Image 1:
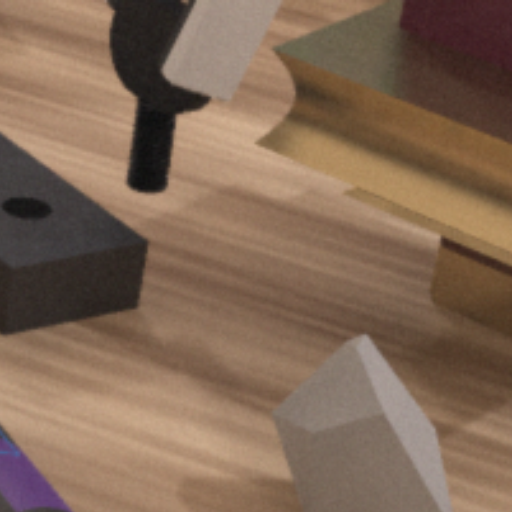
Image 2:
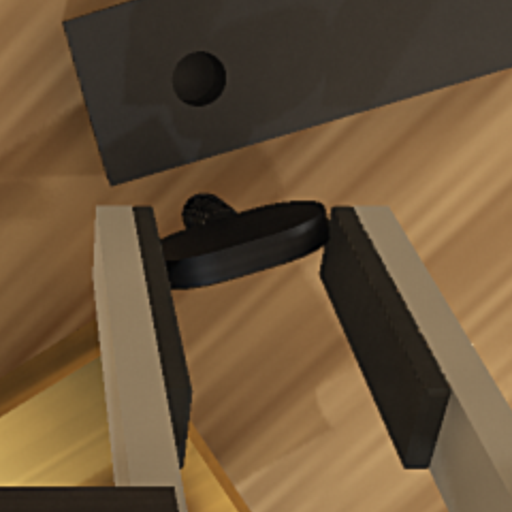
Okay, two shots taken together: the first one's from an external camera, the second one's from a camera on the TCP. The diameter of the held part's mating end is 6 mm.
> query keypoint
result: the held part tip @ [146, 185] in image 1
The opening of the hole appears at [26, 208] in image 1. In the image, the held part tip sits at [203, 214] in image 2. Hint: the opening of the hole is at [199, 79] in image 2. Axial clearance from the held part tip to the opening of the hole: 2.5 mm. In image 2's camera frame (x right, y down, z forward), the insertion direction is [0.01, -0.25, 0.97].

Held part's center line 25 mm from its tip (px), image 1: [169, 16]
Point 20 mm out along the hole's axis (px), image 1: [45, 75]
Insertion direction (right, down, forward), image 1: [-0.05, 0.82, 0.57]
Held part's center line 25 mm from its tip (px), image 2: [247, 253]
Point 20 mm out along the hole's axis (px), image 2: [226, 90]
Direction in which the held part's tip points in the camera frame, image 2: [-0.02, -0.23, 0.97]
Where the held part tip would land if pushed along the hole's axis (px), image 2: [200, 210]
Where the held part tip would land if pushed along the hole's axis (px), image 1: [143, 201]

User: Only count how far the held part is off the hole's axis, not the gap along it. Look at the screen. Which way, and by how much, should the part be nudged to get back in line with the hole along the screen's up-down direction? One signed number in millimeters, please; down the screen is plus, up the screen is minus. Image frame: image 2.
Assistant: -17 mm

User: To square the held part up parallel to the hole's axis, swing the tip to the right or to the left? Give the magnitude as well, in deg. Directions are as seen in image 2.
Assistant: Right, 2°

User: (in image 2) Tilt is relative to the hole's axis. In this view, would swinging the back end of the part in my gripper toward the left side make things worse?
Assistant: No

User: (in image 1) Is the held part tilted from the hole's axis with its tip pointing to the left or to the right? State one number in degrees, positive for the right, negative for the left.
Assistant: 2

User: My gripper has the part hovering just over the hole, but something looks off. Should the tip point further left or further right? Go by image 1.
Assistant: Further left.
